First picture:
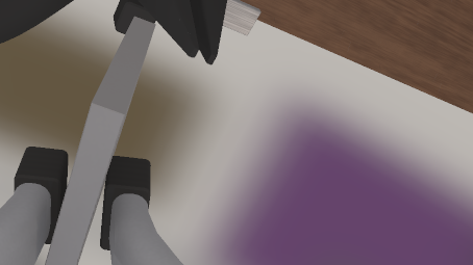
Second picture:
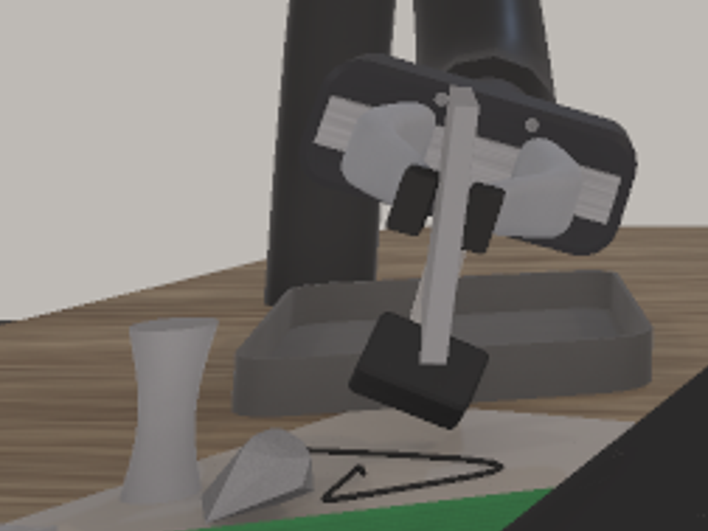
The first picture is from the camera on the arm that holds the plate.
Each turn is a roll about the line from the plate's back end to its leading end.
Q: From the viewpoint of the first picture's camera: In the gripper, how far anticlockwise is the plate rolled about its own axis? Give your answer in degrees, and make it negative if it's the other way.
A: -11.9

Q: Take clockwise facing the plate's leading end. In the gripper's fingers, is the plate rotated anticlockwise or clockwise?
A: anticlockwise
